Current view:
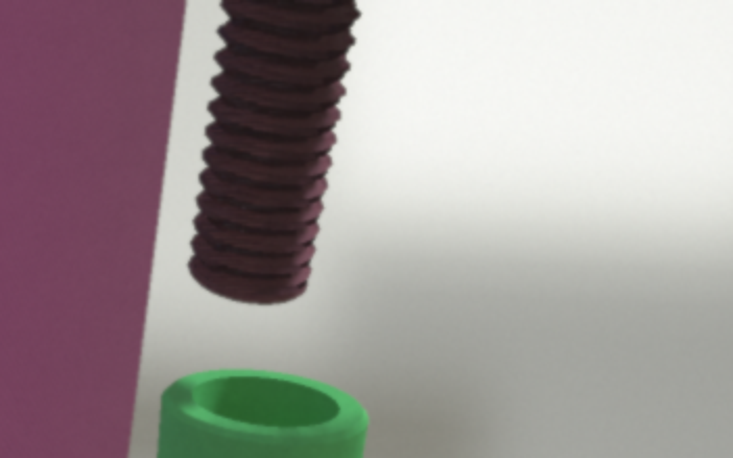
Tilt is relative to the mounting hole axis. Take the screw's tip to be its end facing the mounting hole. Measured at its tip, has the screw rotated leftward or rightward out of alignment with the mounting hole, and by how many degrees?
Leftward, 3°
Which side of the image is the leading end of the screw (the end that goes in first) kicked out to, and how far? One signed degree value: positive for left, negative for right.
3°
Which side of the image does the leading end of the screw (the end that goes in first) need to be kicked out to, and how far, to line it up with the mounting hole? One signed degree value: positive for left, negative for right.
-3°
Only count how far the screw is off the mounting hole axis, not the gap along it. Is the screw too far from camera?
Yes
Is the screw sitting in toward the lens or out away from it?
out
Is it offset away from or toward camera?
Away
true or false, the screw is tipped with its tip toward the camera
false
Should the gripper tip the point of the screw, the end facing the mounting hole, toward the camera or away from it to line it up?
Toward the camera
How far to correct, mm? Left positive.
-2.0 mm
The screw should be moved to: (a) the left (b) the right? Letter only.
b
